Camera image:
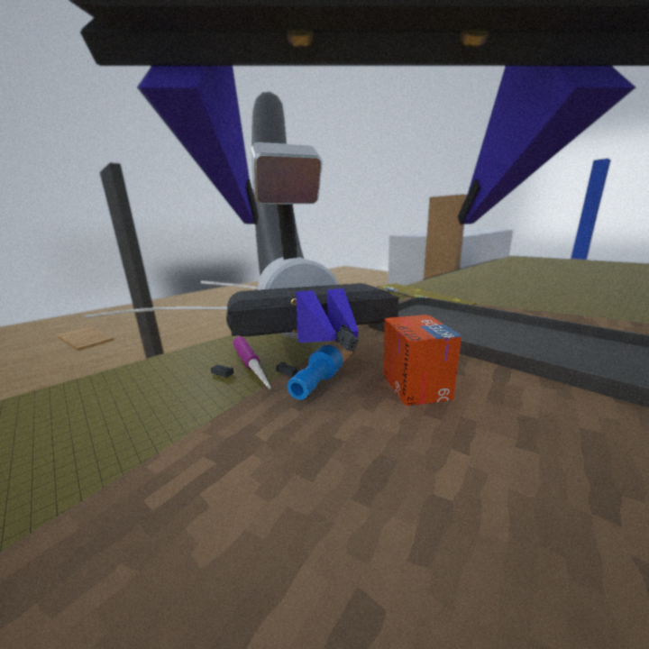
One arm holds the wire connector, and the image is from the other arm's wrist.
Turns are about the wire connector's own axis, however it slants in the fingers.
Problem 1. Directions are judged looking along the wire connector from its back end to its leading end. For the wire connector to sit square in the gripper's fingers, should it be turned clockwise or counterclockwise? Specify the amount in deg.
clockwise, 25.0 degrees
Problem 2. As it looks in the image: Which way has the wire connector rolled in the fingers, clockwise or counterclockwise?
clockwise
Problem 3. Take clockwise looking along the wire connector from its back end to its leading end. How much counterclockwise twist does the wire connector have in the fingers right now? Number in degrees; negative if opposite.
25.0
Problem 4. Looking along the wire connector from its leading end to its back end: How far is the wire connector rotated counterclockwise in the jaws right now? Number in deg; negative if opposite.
-25.0
